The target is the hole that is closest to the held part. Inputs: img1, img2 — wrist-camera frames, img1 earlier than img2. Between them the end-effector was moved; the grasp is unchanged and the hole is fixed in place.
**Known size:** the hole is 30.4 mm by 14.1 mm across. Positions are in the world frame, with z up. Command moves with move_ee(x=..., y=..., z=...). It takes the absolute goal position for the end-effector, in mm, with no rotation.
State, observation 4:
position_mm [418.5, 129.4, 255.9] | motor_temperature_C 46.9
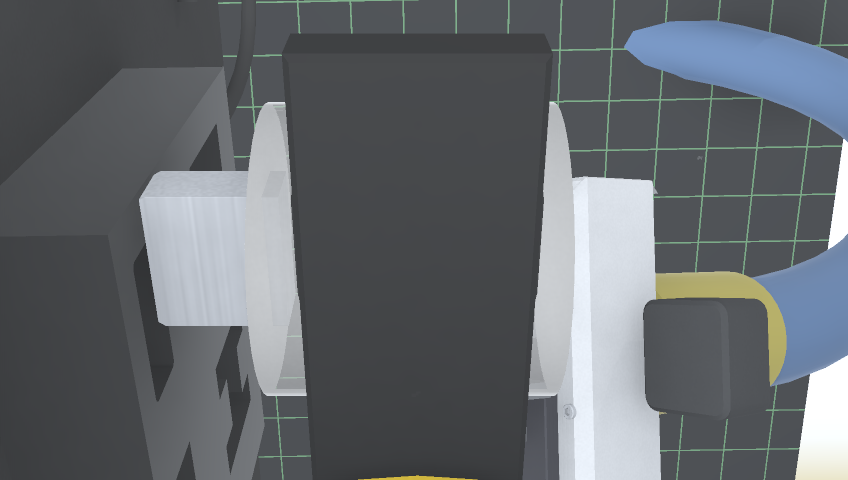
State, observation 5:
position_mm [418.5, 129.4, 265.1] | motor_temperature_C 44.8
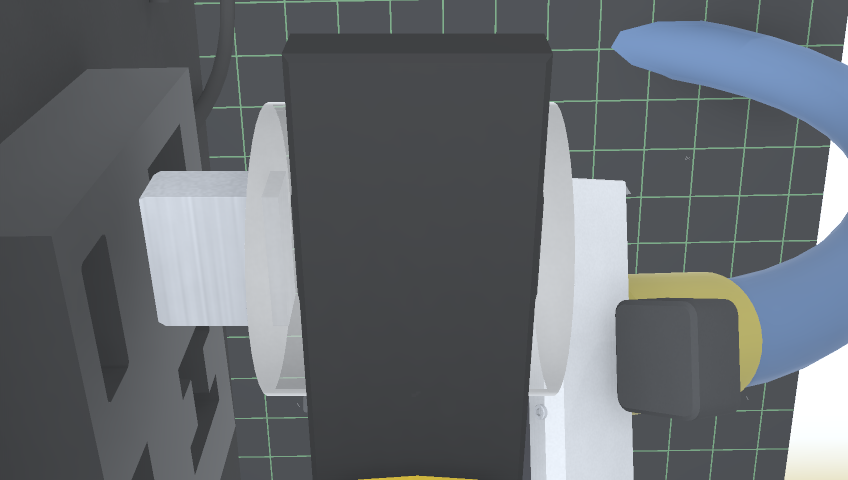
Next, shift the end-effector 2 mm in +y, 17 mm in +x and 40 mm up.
move_ee(x=435.5, y=131.4, z=305.1)
